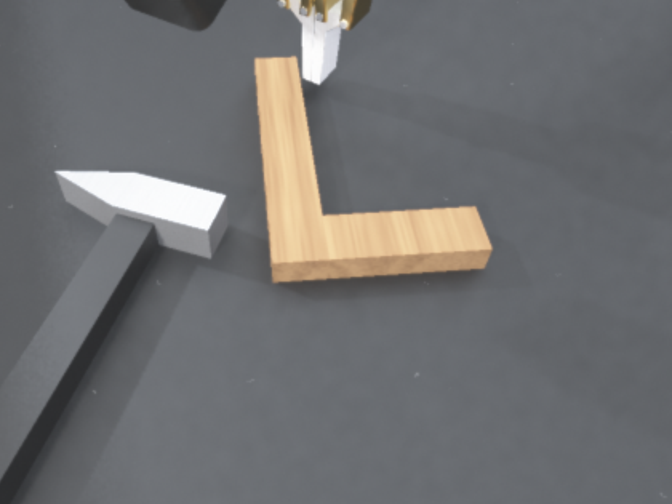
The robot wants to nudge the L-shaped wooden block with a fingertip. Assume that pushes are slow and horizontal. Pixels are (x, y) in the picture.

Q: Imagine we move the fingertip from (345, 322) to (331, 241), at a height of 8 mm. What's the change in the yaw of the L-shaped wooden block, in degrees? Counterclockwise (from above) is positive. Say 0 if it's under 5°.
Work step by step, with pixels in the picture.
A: In the picture, it goes mostly up.
The center of mass is at (320, 179).
The push's line passes through the center of mass.
Pushing up, through the center of mass, slides it with almost no turn.
Answer: 0
